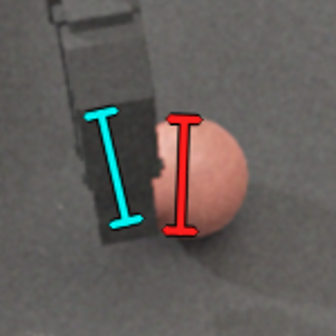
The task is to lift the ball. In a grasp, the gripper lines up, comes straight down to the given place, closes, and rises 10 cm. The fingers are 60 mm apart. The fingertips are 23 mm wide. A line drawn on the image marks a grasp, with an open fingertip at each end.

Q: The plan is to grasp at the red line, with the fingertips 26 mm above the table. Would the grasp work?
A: Yes.
